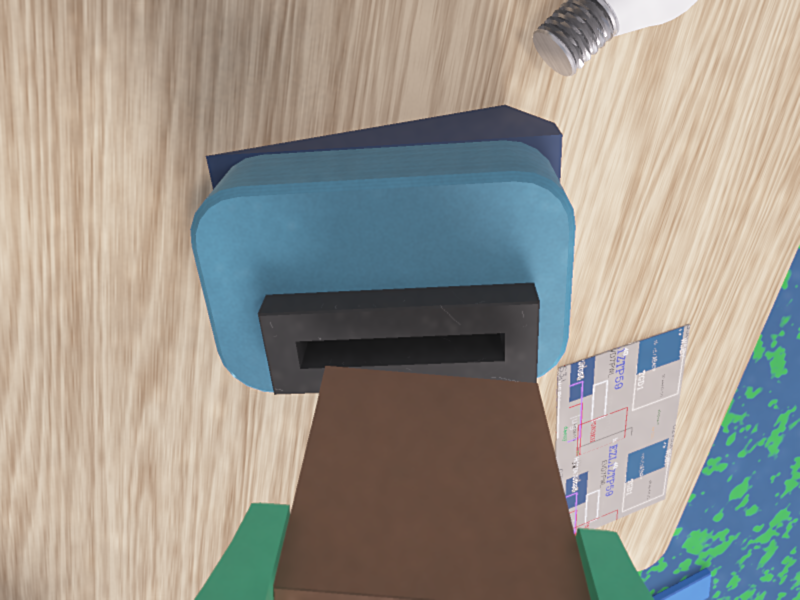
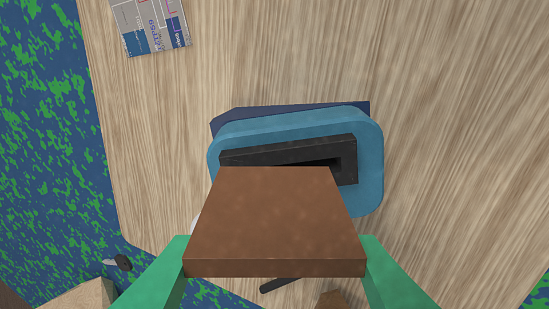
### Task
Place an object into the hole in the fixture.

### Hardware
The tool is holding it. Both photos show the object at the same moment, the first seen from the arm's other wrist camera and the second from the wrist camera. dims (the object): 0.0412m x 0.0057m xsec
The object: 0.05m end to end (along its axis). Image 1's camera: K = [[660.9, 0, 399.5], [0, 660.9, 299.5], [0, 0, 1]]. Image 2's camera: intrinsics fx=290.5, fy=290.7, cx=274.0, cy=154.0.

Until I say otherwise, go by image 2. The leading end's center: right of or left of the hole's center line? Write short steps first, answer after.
Leading end at [274, 173], hole at [289, 171]
Gap along the axis ≈ 7.4 mm
Pushed straight in, it lands at [274, 165]
Its miss has a component of 15.1 px left
Scale that way ≈ 2.45 px/mm
Offset = 15.1 / 2.45 = 6.2 mm
Answer: left
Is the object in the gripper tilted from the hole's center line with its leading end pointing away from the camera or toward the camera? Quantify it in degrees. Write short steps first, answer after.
If it were straight, the object would be seen about 25° from end-on
It's seen about 26° from end-on
Its tail end leans 26 - 25 = 1° away from the camera, so its leading end points toward the camera
Answer: toward, 1°
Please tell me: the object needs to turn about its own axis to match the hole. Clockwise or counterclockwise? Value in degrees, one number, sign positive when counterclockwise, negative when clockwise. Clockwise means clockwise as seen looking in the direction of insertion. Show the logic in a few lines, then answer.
Across its leading end, its midline runs from [220, 173] to [327, 173]
Matched to the hole, that would run from [221, 180] to [327, 166]
So it's rolled about 8° clockwise
Answer: +8
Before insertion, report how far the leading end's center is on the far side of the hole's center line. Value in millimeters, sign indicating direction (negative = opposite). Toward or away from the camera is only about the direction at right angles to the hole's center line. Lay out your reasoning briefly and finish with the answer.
Image 2: leading end at [274, 173], hole at [289, 171]
Image 1: leading end at [430, 385], hole at [400, 351]
Let g be the gap along the axis, d the offset away from image 2's camera, and s the offset to the right in image 2
s ≈ -6.2 mm
In image 2 it looks 0.1 mm out along the axis: 0.42 g + 0.9 d + 0.06 s = 0.1
In image 1 it looks 6.3 mm out along the axis: 0.55 g - 0.83 d + 0.04 s = 6.3
Solving: g = 7.5 mm, d = -3.0 mm
Answer: -3.0
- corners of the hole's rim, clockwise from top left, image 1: [295, 341], [505, 332], [504, 361], [300, 369]
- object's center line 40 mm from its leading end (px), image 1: [431, 553]
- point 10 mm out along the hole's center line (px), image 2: [291, 182]
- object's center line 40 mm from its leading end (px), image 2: [274, 240]
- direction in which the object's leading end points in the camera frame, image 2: [0.00, -0.37, 0.93]
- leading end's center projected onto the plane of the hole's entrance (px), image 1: [430, 364]
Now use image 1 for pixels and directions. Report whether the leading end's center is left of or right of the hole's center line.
right
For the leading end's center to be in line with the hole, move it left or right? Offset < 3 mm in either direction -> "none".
left
